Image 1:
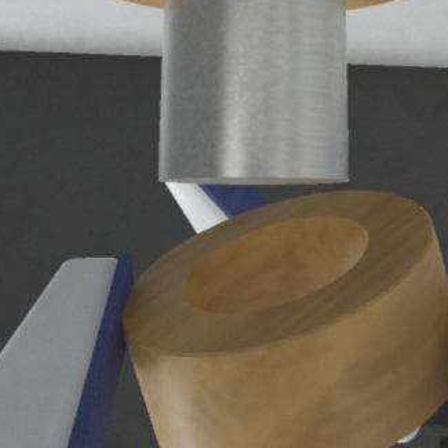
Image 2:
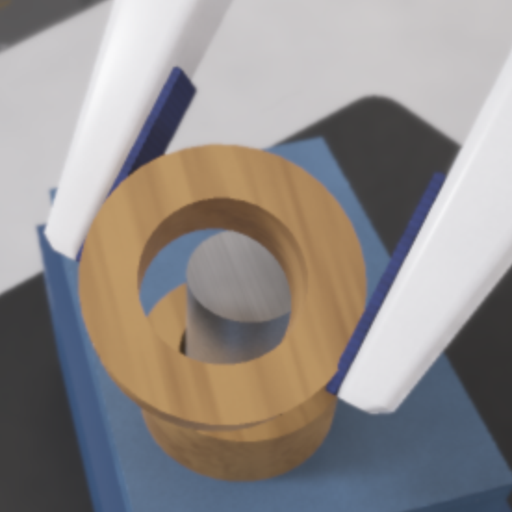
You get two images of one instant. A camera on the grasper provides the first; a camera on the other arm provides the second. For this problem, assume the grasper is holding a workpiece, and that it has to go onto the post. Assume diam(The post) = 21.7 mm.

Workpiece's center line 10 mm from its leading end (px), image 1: [297, 332]

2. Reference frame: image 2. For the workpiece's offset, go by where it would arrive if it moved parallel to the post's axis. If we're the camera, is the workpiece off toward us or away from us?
toward us

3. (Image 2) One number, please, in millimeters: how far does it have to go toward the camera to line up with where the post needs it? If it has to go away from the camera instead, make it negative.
-14.5 mm
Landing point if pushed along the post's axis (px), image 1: [276, 185]
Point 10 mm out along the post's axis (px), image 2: [251, 235]
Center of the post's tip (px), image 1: [253, 181]
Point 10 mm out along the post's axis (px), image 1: [252, 272]
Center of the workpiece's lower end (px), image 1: [275, 260]
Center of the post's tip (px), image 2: [247, 273]
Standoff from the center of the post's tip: 9.3 mm
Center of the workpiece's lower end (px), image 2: [215, 302]
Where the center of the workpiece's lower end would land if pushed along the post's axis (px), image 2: [213, 337]
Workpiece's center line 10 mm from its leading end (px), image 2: [219, 289]
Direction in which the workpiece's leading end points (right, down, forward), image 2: [-0.02, 0.21, 0.98]

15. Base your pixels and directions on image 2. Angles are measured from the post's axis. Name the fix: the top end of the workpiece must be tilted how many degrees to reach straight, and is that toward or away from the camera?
27 degrees away from the camera
